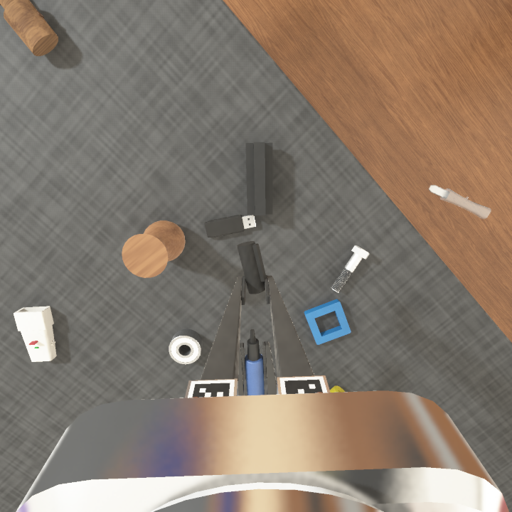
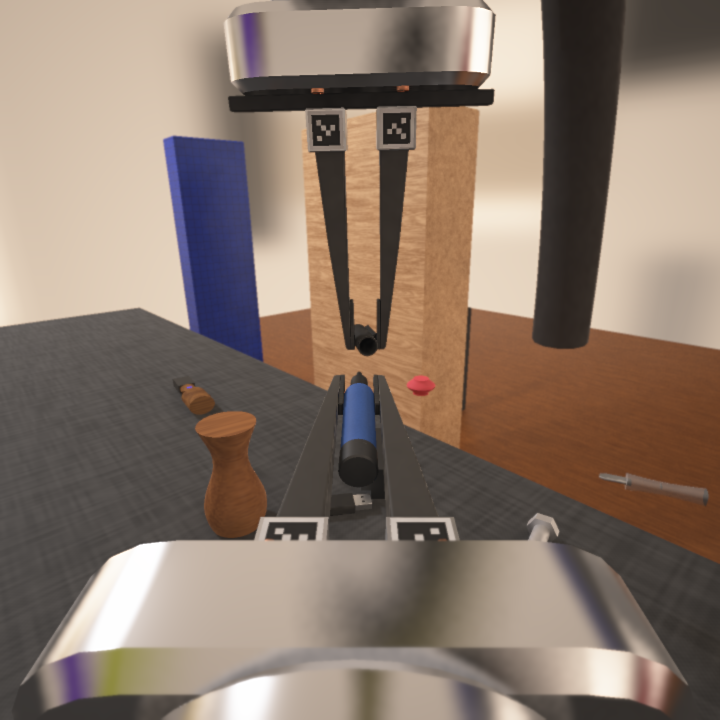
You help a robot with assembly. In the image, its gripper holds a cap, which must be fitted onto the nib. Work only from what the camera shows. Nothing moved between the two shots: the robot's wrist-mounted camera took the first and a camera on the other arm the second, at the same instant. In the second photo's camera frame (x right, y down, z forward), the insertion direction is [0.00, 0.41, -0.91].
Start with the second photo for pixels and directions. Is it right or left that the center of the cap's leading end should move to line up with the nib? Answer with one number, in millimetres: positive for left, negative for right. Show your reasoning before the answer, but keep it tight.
Leading end at (368, 346), nib at (359, 374)
Gap along the axis ≈ 30.8 mm
Pushed straight on, it lands at (368, 370)
Its miss has a component of 9.6 px right
Scale that way ≈ 2.06 px/mm
Offset = 9.6 / 2.06 = 4.7 mm
=> 4.7
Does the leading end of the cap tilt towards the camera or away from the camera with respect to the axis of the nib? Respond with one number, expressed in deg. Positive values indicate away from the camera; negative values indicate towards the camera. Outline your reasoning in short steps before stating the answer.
Leading end at (368, 346)
30 mm back along its center line: (358, 333)
If it were straight, that would be at (367, 327)
The difference has a component of 5.5 px away from the camera
At about 1.56 px/mm, that's 5.5 / 1.56 = 3.5 mm
Its rear end leans asin(3.5 / 30) = 7° that way, so its leading end points towards the camera
=> -7
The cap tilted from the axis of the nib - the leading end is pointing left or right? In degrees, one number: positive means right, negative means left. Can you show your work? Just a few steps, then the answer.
Leading end at (368, 346)
30 mm back along its center line: (358, 333)
If it were straight, that would be at (367, 327)
The difference has a component of 9.1 px left
At about 1.65 px/mm, that's 9.1 / 1.65 = 5.5 mm
Its rear end leans asin(5.5 / 30) = 11° that way, so its leading end points right
=> 11
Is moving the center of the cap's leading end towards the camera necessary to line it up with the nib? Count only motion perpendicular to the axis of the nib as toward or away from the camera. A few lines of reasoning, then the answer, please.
The second photo: leading end at (368, 346), nib at (359, 374)
The first photo: leading end at (257, 290), nib at (252, 330)
Let g be the gap along the axis, d the offset away from the second photo's camera, and s the offset to the right in the second photo
s ≈ 4.6 mm
In the second photo it looks 15.1 mm out along the axis: 0.43 g - 0.9 d + 0.02 s = 15.1
In the first photo it looks 24.7 mm out along the axis: 0.84 g + 0.54 d - 0.01 s = 24.7
Solving: g = 30.7 mm, d = -2.0 mm
=> No
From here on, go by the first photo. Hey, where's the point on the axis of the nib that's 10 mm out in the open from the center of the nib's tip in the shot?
(251, 317)
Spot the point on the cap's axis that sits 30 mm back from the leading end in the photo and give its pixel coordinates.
(246, 246)
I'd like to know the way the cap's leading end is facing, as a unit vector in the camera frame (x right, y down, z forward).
[0.23, 0.94, 0.24]
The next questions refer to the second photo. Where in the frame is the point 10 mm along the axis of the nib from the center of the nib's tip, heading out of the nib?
(359, 365)
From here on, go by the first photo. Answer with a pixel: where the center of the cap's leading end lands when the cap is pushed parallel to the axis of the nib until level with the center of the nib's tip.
(259, 331)
